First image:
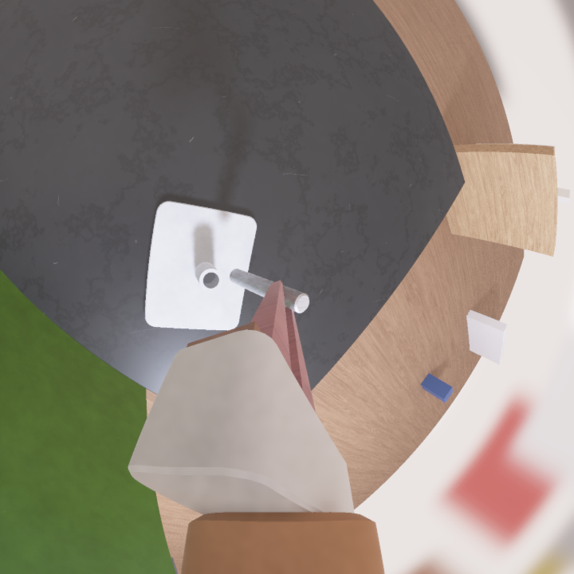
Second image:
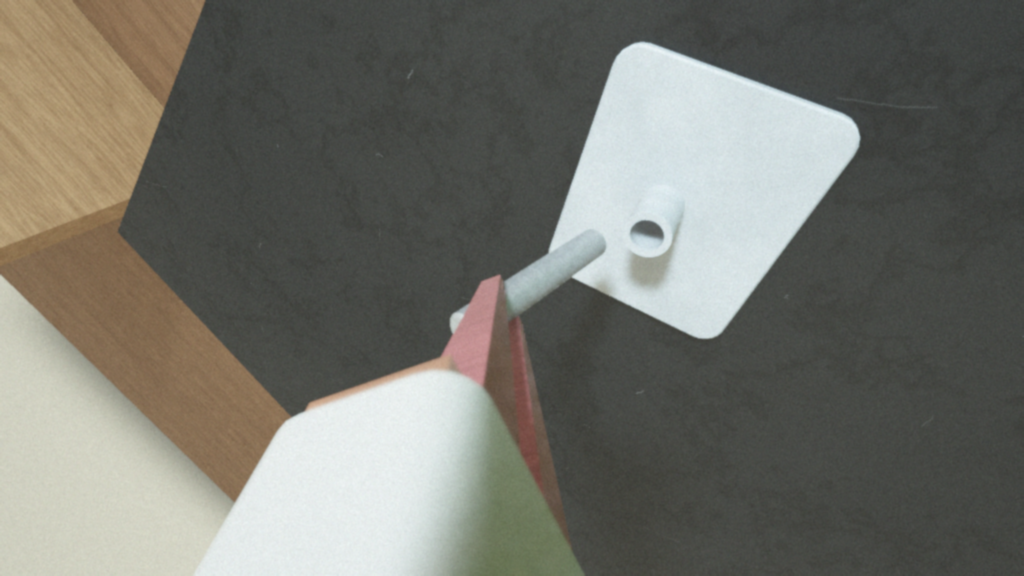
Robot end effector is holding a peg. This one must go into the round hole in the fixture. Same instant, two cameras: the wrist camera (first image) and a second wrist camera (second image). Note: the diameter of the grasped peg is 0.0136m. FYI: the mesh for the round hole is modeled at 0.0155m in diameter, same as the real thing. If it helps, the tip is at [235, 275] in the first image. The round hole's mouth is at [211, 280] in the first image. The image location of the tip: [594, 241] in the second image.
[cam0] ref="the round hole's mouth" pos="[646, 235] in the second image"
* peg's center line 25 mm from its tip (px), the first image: [250, 282]
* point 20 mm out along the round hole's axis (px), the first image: [215, 286]
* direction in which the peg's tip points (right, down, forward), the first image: [-0.67, -0.25, 0.70]
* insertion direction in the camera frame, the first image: [-0.46, -0.27, 0.85]
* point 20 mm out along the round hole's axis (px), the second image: [635, 256]
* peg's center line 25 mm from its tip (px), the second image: [563, 263]
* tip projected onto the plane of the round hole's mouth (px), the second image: [600, 233]
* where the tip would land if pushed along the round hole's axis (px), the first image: [232, 273]
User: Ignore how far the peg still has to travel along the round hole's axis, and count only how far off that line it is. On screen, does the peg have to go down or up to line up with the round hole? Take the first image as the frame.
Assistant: Down
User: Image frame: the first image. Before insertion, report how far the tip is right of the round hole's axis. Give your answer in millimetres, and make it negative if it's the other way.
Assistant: 21
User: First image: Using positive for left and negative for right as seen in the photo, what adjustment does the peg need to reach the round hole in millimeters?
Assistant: +21 mm
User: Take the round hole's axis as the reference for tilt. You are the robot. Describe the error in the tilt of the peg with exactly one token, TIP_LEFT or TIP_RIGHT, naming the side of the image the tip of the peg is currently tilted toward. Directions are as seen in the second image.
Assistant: TIP_RIGHT
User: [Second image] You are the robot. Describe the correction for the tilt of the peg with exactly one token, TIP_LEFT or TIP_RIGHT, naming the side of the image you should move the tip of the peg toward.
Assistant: TIP_LEFT
